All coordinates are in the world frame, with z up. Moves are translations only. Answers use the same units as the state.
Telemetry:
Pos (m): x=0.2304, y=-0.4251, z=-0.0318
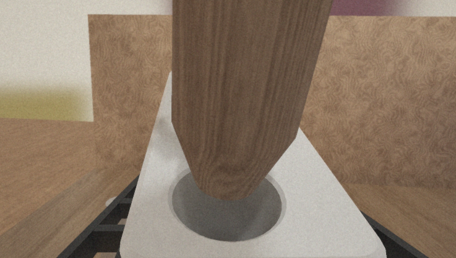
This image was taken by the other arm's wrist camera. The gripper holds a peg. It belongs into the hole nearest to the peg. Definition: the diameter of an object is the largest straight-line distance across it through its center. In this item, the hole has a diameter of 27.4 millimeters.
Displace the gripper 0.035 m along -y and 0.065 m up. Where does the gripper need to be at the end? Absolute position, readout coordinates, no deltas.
x=0.2304, y=-0.4601, z=0.0332
